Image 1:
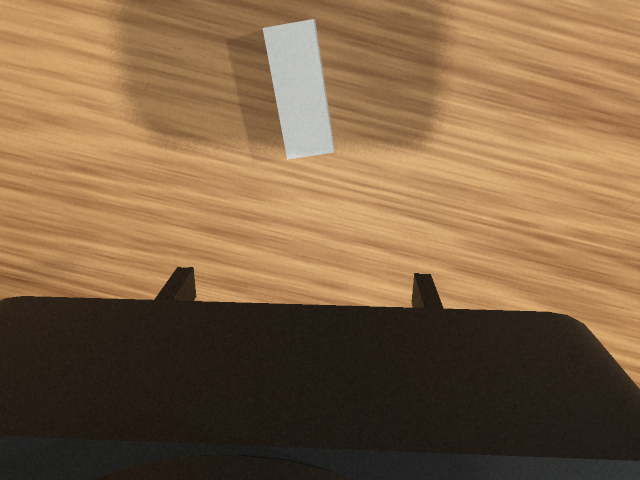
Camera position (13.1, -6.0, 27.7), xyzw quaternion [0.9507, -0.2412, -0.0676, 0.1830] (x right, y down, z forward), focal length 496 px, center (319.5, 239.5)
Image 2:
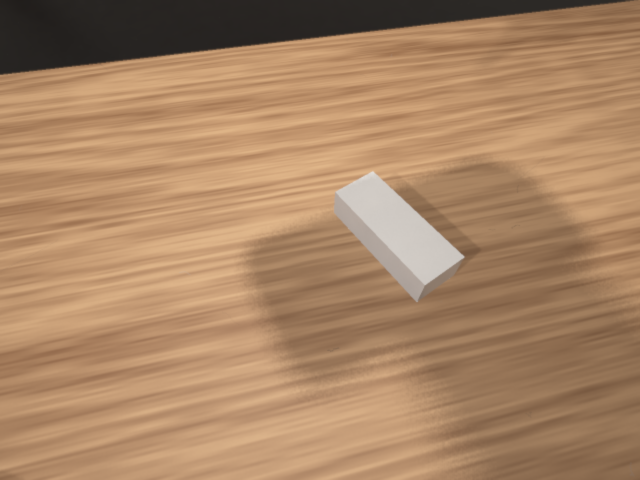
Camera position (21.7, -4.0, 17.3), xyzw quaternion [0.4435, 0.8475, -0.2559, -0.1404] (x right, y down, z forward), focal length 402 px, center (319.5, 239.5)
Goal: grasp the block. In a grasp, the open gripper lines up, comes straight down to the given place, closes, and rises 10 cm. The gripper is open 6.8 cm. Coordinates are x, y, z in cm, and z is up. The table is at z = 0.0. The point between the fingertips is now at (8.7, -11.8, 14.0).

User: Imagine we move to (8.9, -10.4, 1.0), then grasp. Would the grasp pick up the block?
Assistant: Yes

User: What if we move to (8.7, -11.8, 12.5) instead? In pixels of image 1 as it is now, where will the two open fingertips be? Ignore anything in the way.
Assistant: (206, 262) and (406, 267)

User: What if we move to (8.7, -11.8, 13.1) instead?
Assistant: (202, 270) and (410, 275)
